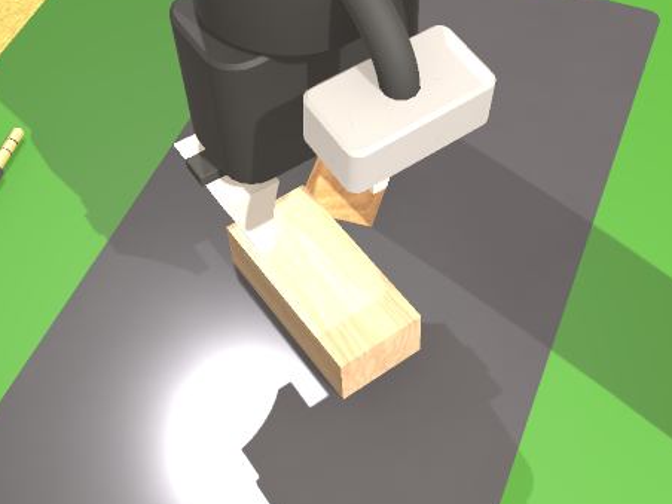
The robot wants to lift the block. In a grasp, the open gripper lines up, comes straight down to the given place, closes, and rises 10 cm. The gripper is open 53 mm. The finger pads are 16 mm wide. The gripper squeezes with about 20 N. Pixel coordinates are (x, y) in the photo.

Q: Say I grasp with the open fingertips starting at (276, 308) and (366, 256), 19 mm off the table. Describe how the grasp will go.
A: It's held firmly, and lifts cleanly.
